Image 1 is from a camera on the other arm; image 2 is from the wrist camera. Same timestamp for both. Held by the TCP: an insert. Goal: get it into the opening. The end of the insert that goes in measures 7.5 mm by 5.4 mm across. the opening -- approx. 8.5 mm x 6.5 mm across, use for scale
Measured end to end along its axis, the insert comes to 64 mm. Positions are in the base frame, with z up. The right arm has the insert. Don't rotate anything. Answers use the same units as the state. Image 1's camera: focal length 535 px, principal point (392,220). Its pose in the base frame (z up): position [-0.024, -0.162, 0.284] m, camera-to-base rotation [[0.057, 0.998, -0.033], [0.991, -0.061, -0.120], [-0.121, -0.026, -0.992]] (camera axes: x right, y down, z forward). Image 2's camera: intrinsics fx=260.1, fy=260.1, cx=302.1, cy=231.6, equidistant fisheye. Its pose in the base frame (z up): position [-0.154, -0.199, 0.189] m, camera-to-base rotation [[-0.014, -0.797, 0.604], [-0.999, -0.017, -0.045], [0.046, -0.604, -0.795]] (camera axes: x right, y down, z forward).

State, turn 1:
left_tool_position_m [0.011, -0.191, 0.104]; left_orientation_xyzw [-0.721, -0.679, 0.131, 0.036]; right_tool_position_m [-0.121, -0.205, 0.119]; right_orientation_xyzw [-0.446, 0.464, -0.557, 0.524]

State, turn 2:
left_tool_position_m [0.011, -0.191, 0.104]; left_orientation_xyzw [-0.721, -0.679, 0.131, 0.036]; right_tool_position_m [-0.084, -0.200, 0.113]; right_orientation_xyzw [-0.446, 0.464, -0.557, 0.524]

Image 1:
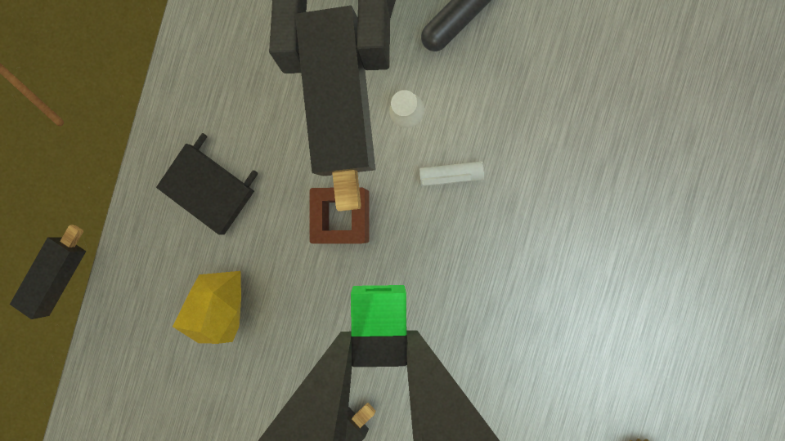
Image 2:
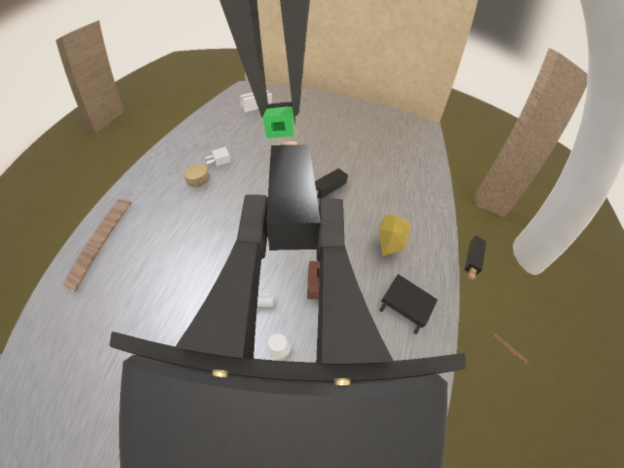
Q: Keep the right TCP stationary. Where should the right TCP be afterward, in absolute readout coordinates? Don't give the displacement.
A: [-0.084, -0.200, 0.113]
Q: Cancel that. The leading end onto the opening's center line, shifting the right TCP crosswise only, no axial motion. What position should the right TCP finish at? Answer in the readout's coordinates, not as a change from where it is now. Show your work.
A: Now at [-0.084, -0.200, 0.113]
Move by [0.000, 0.009, -0.002]
x: -0.084 + 0.000 = -0.084
y: -0.200 + 0.009 = -0.191
z: 0.113 - 0.002 = 0.111
Answer: [-0.084, -0.191, 0.111]
